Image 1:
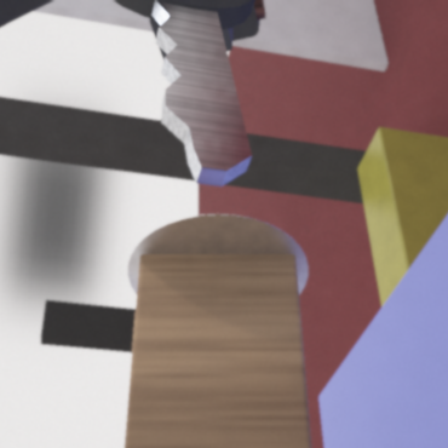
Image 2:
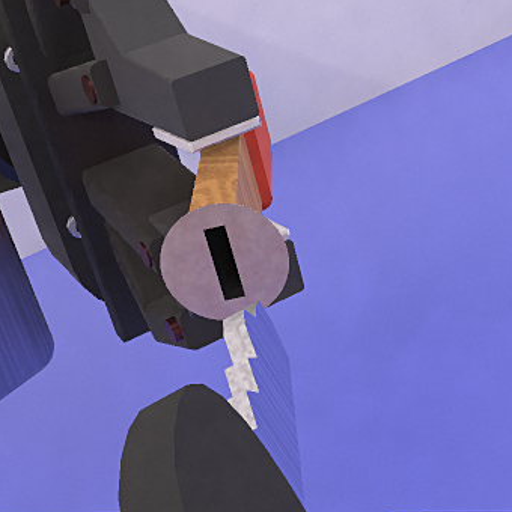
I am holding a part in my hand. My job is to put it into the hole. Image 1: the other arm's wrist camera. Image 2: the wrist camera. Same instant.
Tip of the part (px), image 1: (211, 177)
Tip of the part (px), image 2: (256, 316)
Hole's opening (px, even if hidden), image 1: (217, 276)
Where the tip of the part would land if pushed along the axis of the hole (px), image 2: (257, 250)

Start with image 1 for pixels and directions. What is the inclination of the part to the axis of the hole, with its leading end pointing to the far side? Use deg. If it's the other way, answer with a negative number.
-3

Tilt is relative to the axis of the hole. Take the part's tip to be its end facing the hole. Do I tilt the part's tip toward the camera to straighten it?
No.

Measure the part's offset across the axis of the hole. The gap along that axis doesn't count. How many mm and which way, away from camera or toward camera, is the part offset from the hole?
4.1 mm away from the camera.

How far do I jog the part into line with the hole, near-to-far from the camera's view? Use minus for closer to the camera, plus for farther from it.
-4.1 mm
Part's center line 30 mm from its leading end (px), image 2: (260, 470)

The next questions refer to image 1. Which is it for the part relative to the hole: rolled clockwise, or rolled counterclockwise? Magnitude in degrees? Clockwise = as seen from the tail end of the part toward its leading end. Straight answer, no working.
Counterclockwise, 16°
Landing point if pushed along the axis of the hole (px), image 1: (210, 304)
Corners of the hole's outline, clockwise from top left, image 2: (203, 229), (224, 224), (245, 296), (224, 300)
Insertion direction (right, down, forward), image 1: [0.00, 0.80, -0.60]

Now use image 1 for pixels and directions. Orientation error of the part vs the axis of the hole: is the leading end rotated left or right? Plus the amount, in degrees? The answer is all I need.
Right, 7°

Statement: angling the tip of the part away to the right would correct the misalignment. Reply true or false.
false
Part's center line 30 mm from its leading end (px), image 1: (183, 19)
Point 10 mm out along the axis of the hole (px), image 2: (220, 303)
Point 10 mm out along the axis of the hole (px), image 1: (217, 189)
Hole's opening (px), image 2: (224, 263)

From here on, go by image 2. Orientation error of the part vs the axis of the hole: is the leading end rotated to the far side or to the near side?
Far side

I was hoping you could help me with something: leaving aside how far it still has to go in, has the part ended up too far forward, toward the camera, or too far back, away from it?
forward

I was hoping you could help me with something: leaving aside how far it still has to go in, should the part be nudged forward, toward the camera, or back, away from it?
back
